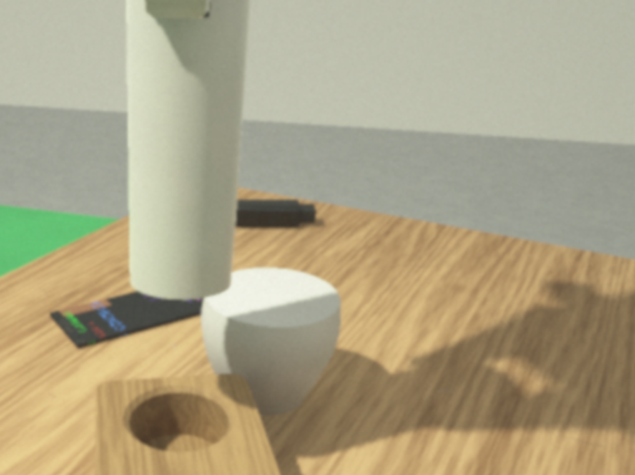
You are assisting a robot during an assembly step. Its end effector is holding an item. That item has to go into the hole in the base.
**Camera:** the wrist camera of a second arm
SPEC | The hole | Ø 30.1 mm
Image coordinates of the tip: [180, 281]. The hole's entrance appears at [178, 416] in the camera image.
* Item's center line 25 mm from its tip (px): [183, 188]
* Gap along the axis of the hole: 39.4 mm
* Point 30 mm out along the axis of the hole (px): [179, 328]
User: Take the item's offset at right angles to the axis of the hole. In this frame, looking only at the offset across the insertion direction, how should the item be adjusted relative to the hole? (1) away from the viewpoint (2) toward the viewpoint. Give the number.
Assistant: 2
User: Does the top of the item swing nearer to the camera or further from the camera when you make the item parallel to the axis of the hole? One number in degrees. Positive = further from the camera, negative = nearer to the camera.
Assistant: -6
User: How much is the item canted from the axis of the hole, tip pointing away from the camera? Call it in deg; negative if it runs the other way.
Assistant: -6
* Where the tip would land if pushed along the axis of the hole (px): [180, 397]
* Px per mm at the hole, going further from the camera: 2.0
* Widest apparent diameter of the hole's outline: 100 px
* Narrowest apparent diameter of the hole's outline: 60 px
